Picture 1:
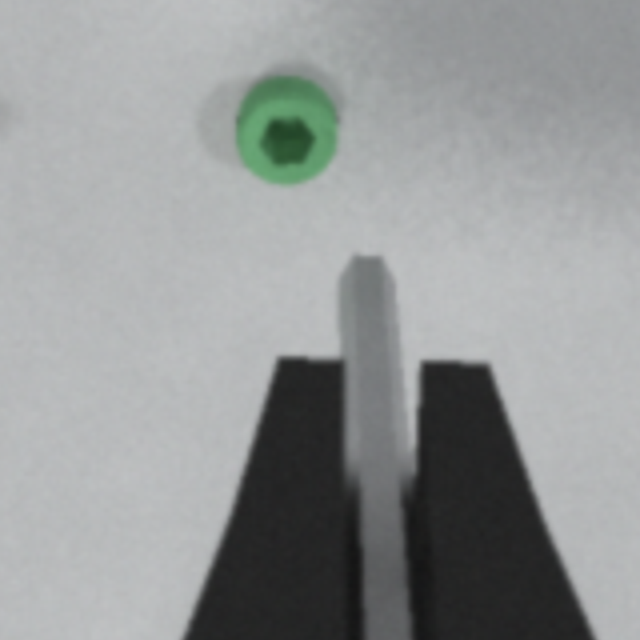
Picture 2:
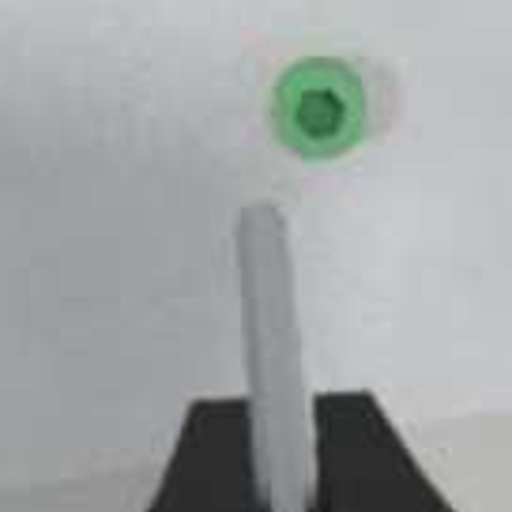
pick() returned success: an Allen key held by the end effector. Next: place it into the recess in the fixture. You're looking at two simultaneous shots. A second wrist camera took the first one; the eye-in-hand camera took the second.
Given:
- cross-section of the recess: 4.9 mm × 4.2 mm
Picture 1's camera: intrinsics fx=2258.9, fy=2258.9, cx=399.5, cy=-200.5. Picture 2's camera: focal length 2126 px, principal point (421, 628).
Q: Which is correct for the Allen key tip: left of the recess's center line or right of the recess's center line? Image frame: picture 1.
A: right

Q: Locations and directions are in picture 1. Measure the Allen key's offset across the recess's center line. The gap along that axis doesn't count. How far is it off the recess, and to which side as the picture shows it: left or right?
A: 5.4 mm to the right

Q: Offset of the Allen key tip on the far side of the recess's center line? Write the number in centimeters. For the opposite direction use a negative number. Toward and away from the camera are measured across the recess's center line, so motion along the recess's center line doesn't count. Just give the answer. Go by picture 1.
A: -0.09

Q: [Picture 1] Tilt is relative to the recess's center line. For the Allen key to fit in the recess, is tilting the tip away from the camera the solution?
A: No

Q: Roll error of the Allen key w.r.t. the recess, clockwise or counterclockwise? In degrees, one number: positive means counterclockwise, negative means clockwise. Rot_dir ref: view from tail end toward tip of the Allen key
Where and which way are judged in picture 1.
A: -7
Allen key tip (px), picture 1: (366, 278)
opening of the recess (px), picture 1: (287, 141)
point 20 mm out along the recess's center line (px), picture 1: (289, 256)
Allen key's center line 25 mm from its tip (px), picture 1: (372, 400)
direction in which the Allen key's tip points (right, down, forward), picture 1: [-0.03, -0.08, 1.00]
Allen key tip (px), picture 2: (260, 221)
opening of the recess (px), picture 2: (320, 114)
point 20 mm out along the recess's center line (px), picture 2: (326, 179)
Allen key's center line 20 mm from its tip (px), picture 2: (273, 358)
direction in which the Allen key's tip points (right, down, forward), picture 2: [-0.10, -0.63, 0.77]
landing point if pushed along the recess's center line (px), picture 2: (260, 132)
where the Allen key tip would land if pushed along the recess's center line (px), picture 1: (353, 126)

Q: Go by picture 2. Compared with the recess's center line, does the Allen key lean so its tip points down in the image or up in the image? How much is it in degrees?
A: 11° up
